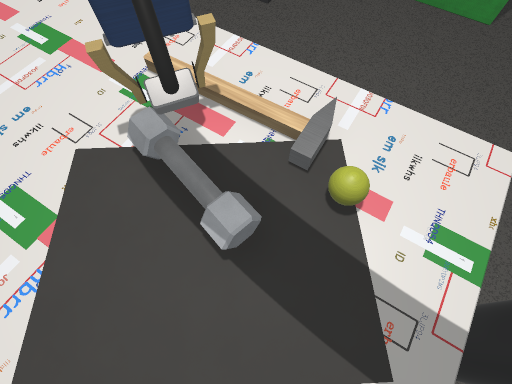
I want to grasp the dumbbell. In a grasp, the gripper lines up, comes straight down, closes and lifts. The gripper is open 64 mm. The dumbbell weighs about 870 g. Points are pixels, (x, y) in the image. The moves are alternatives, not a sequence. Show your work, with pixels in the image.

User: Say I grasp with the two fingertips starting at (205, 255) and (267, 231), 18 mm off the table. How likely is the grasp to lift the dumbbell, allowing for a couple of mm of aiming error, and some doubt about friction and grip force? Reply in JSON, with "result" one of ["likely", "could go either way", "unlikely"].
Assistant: Way in: clear.
The fingers overlap it by 26 mm from their tips.
They meet a corner or a slope.
That's too steep for friction to hold.
Answer: {"result": "unlikely"}

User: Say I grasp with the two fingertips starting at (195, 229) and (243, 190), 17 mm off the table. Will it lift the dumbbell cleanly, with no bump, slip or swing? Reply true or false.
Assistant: Way in: clear.
The fingers overlap it by 27 mm from their tips.
Width at the pads: 50 mm
Once gripped, the pads press on it head-on.
Weight: about 870 g
Center of mass: (189, 173), 51 mm horizontally from the middle of where it's gripped
That's more twist than the pads can resist.
Answer: false
